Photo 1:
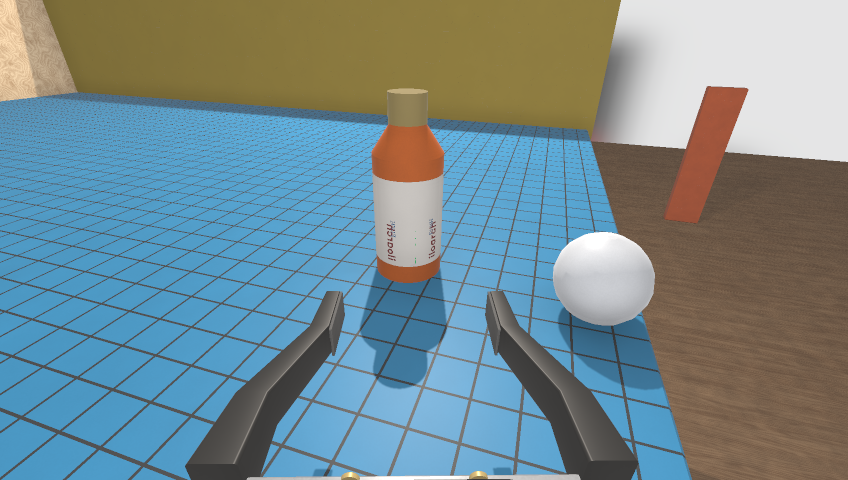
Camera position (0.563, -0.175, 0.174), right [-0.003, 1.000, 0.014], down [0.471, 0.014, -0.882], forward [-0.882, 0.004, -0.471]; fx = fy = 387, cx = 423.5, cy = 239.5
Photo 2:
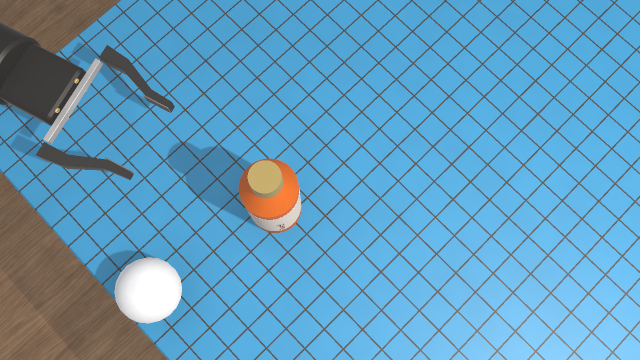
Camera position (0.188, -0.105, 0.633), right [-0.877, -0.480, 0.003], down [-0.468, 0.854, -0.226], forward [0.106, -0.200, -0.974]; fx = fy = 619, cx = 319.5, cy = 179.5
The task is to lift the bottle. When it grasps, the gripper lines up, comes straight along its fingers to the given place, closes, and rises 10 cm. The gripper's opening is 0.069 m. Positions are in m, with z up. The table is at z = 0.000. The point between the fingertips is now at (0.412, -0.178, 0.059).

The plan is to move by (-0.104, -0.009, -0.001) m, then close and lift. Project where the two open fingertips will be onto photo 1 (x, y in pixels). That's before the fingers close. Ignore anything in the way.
(358, 216) and (454, 216)

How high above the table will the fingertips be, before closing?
0.057 m

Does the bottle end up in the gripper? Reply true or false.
false
